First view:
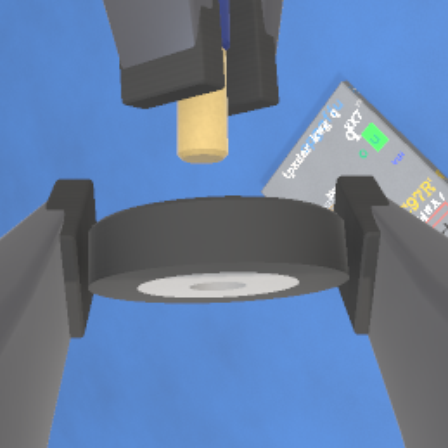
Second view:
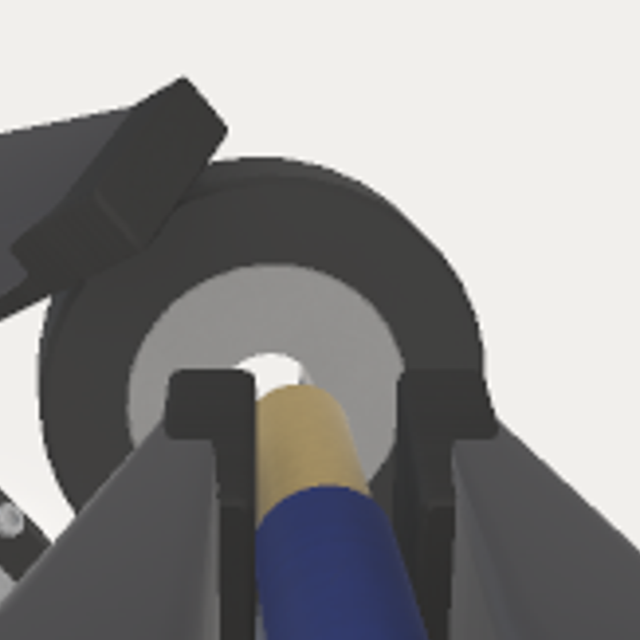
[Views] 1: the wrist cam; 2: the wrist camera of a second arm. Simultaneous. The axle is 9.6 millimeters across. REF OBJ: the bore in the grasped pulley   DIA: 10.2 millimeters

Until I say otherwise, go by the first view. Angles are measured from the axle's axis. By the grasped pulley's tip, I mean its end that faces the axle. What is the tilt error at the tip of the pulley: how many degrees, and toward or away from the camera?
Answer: 6° away from the camera

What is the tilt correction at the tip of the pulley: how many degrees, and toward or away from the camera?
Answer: 6° toward the camera

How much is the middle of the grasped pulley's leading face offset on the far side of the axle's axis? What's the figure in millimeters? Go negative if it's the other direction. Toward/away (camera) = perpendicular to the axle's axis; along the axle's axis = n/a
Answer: -3.1

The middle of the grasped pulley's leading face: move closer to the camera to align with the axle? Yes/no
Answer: no
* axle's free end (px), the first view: (202, 159)
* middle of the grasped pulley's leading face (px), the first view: (215, 229)
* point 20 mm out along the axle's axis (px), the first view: (204, 265)
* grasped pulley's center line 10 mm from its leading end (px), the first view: (217, 284)
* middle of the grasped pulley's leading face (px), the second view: (268, 402)
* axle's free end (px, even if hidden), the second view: (295, 428)
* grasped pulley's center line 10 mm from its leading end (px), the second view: (254, 371)
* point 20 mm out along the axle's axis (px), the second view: (275, 345)
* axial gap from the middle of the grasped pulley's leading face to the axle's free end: 13.8 mm
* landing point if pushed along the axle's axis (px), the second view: (281, 463)
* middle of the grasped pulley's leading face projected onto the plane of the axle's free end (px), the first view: (214, 155)
